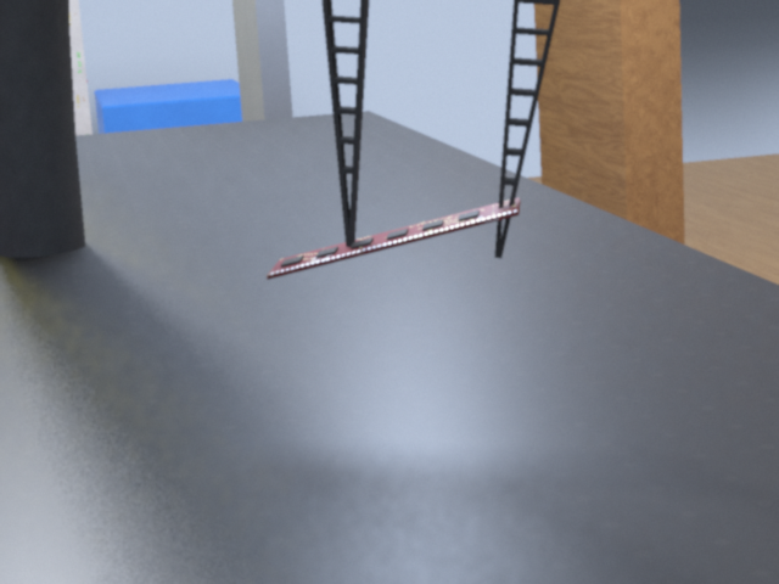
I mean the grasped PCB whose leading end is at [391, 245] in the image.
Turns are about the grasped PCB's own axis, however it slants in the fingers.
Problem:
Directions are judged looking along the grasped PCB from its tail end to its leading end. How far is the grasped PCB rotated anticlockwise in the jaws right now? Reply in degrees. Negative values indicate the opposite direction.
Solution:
-19
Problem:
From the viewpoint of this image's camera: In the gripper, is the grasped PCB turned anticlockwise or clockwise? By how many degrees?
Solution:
19° anticlockwise
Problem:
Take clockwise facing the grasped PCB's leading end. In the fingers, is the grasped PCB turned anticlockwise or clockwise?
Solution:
Anticlockwise
